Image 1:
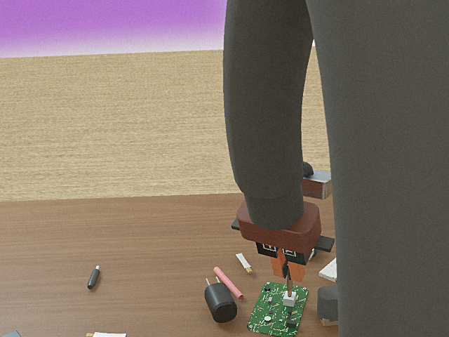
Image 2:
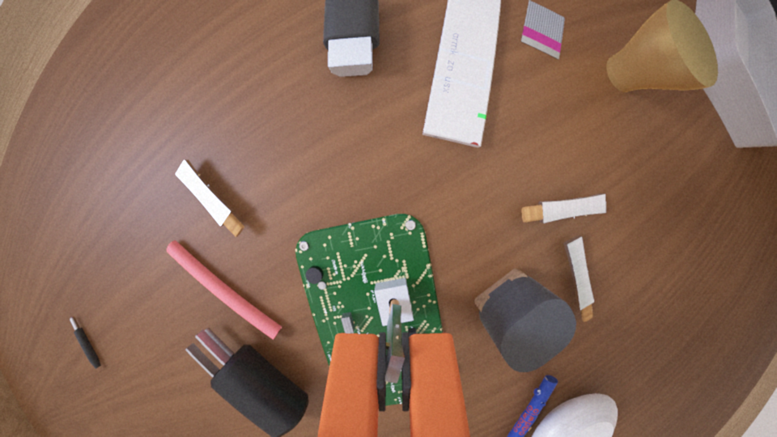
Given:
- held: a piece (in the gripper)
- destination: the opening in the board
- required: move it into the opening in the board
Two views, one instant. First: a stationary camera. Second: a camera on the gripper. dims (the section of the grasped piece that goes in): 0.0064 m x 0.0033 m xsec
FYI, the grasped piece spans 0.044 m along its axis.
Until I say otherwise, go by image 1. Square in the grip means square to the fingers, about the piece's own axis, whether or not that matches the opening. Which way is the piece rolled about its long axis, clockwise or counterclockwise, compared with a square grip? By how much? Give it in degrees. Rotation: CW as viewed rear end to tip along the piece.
Clockwise, 13°

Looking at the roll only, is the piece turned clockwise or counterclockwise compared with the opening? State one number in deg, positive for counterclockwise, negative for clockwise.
-24

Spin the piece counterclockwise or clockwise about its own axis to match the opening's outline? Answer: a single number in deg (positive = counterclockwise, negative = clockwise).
24

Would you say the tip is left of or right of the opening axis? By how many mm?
0.0 mm
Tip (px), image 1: (289,295)
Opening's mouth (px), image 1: (289,295)
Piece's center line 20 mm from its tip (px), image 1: (289,281)
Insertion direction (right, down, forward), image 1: [0.04, 0.92, 0.40]
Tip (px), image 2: (394,306)
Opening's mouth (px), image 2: (394,306)
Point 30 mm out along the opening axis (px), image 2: (394,343)
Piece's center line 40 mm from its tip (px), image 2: (394,361)
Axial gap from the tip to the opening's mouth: 0.2 mm
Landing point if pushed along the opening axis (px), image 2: (394,306)
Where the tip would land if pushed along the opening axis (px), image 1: (289,295)
